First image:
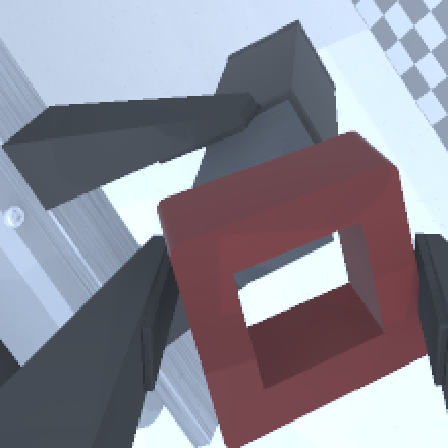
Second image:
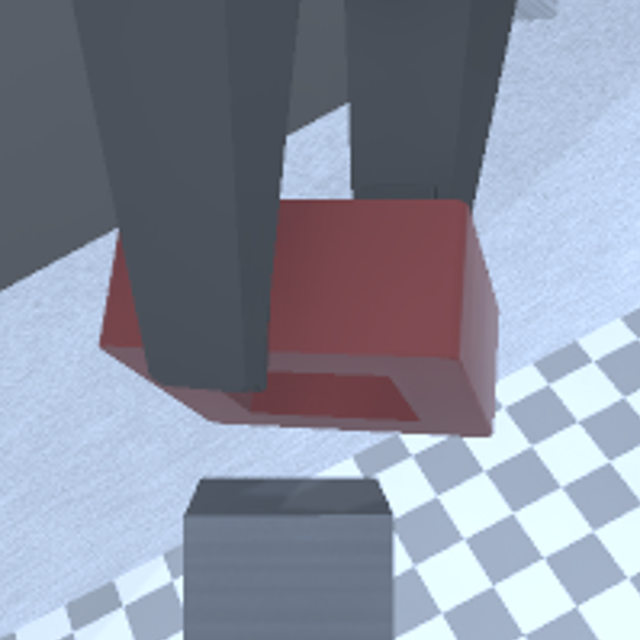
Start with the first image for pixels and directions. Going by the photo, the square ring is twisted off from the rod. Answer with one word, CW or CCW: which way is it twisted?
CW
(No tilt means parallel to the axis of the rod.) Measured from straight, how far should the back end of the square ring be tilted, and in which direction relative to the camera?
5.2°, away from the camera
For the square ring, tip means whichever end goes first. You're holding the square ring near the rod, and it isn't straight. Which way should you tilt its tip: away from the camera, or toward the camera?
toward
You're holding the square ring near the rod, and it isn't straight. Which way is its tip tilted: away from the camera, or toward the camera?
away
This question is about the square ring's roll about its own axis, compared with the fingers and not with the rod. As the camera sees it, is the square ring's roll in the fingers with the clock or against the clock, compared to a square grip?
against the clock
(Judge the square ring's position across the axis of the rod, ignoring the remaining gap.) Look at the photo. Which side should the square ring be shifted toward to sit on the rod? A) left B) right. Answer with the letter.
A
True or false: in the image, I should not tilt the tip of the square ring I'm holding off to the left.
True
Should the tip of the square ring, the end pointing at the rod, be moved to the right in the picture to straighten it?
Yes
